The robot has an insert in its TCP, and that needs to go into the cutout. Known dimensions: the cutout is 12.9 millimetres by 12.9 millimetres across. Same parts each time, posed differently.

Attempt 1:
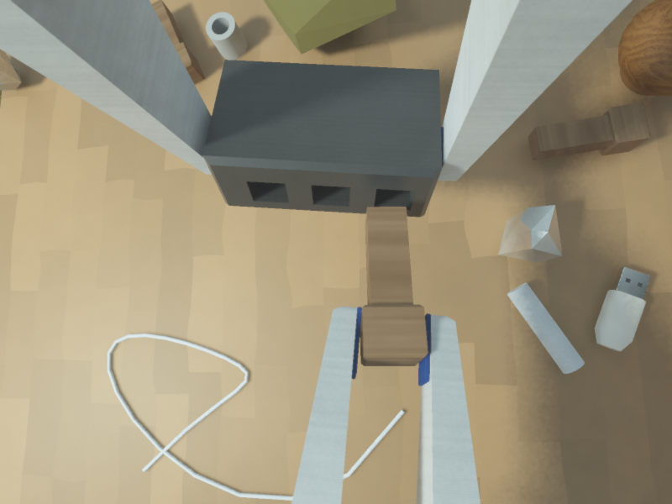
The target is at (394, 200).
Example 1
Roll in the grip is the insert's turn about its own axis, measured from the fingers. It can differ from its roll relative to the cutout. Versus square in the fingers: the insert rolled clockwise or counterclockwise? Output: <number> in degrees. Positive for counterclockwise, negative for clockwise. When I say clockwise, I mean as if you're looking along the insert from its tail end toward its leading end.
0
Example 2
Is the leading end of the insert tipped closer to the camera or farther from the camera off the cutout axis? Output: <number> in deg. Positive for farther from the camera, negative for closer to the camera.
0

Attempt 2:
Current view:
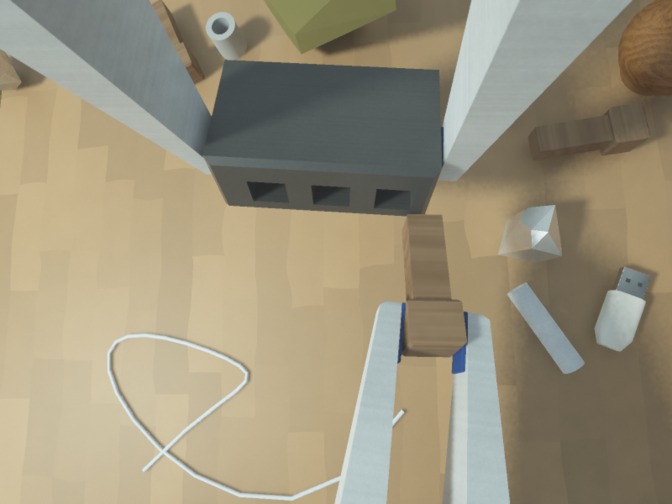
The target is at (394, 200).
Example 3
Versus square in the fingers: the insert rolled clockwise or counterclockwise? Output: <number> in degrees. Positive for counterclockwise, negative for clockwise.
0
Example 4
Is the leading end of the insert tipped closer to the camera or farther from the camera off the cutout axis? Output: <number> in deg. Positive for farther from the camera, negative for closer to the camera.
3

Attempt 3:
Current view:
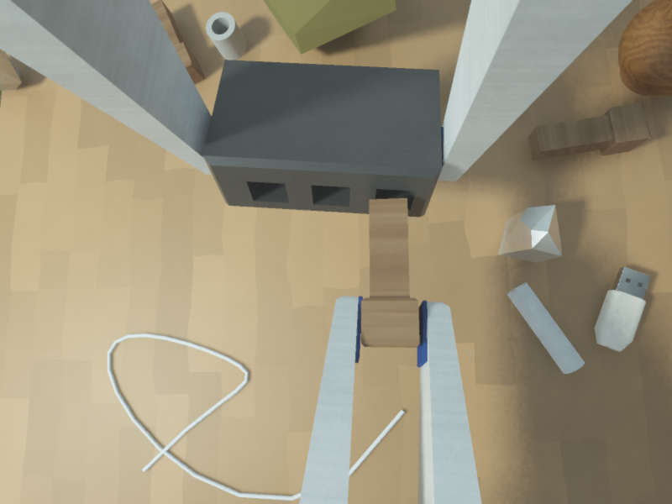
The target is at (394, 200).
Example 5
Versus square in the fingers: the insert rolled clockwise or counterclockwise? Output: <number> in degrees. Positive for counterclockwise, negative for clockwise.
7
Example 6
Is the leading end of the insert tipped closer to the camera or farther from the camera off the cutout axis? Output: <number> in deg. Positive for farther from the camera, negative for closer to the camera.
-11

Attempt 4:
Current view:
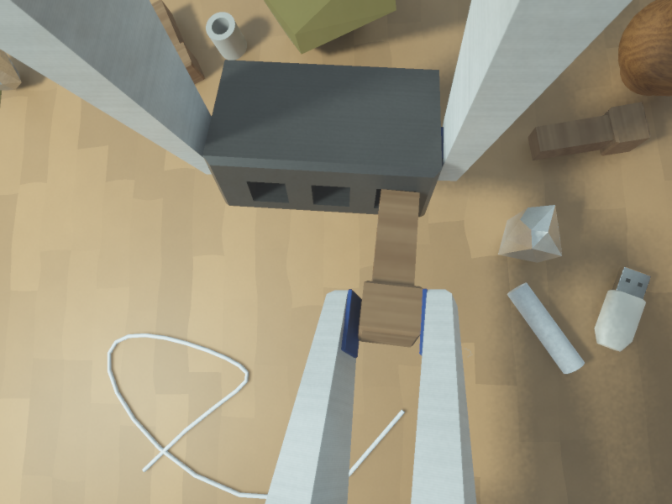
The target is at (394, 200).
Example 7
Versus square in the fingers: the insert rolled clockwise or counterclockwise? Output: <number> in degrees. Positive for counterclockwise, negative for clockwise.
-21

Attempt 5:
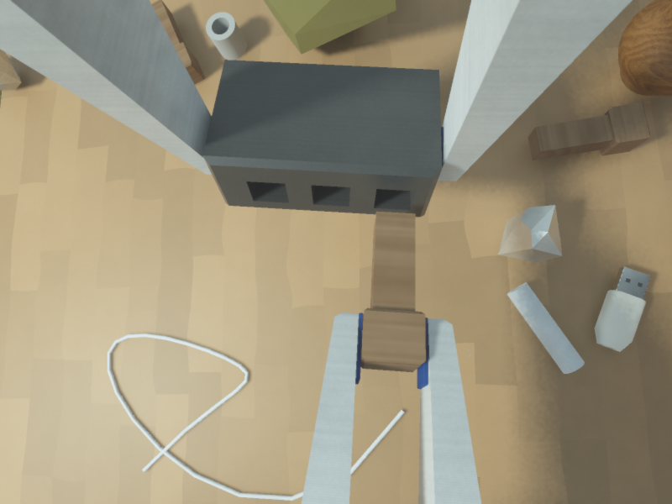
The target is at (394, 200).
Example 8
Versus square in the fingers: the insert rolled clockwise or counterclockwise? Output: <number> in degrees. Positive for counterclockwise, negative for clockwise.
0
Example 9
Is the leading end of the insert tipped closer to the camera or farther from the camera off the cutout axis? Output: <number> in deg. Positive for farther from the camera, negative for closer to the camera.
0

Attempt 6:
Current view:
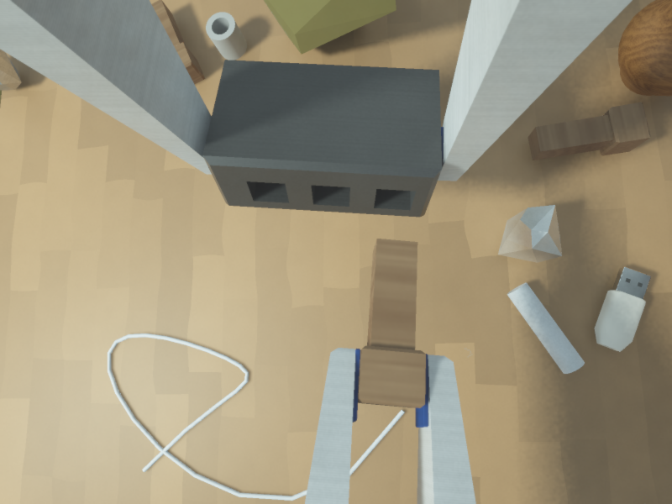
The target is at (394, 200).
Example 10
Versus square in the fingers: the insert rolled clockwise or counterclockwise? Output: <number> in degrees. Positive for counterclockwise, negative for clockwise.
0
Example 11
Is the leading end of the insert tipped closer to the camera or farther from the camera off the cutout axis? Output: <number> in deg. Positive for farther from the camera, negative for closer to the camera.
-3

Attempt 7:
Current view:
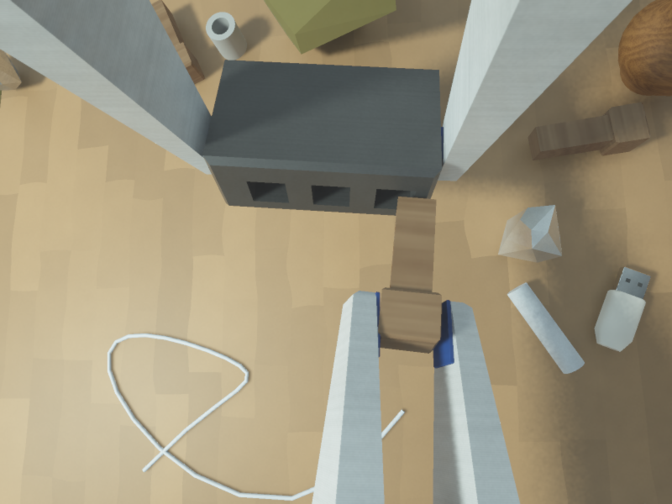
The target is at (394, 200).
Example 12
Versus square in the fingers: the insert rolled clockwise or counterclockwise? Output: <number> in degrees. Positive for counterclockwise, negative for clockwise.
18
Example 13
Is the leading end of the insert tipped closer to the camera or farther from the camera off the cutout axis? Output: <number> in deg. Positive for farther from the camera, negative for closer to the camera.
1

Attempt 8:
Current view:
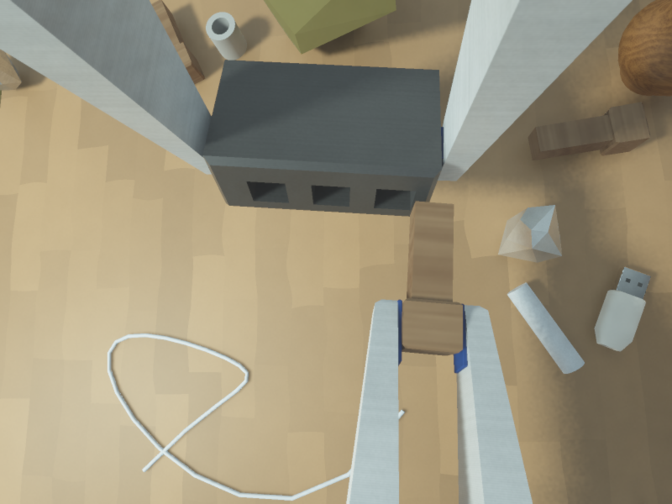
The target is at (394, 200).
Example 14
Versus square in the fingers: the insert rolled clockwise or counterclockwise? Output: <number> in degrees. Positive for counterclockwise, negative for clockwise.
0
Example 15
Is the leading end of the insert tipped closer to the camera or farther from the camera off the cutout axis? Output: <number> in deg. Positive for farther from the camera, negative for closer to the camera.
-6
